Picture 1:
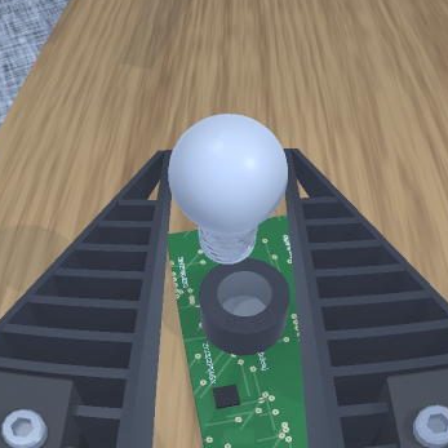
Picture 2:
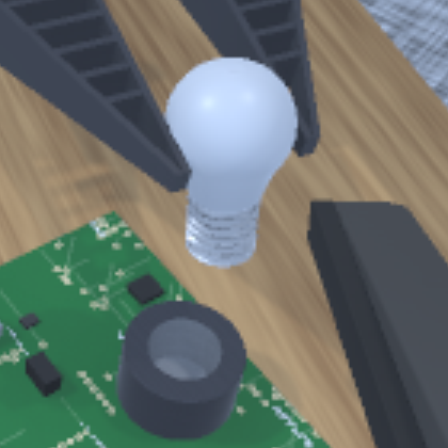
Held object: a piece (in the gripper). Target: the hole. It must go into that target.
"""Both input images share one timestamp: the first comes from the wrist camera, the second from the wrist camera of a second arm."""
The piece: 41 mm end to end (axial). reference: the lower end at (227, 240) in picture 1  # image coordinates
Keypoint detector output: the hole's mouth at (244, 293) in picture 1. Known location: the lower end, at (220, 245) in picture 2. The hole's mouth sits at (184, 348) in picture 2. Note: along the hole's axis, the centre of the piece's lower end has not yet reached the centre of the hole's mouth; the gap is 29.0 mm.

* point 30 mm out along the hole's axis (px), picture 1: (247, 229)
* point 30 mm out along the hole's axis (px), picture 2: (205, 257)
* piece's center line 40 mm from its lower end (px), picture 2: (234, 72)
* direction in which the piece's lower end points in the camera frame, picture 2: [0.01, 0.79, 0.61]
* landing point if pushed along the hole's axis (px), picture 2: (199, 333)
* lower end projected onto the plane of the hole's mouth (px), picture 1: (227, 300)
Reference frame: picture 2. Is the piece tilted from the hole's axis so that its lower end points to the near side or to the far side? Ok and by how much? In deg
near side, 8 degrees
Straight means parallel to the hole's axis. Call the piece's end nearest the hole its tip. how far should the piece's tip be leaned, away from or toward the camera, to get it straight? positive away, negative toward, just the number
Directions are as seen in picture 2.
+8°
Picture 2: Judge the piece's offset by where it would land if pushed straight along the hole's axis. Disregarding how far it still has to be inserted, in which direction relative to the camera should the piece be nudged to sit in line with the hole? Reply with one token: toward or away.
toward
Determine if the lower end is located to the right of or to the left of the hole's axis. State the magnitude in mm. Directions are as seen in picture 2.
right, 2 mm
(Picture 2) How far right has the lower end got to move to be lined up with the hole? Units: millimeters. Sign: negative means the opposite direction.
-2
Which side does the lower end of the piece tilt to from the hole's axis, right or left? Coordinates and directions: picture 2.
right
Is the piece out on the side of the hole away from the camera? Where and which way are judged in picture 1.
No
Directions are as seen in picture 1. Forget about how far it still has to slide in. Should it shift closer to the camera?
No
